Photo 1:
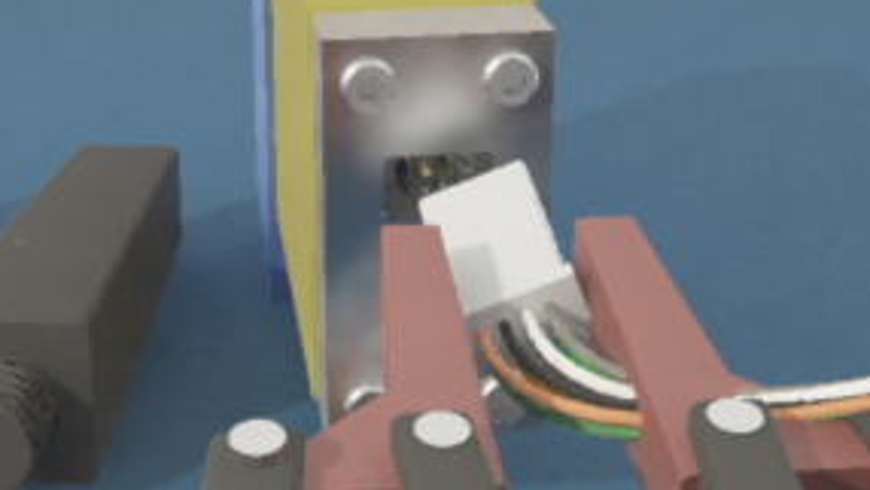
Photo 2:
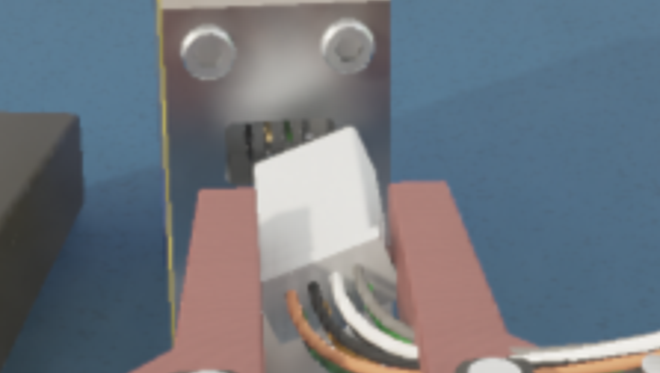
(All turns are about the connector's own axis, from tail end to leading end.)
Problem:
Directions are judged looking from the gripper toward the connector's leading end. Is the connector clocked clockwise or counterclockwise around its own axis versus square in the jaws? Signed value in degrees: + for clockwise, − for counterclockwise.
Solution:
-22.2
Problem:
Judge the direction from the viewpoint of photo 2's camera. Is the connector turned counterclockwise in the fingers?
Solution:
Yes
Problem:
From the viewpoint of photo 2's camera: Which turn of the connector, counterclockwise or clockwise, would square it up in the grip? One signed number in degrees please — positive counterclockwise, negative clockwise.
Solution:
-22.2
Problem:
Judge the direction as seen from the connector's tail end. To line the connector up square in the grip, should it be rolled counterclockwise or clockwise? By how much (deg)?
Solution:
Clockwise, 22.2°
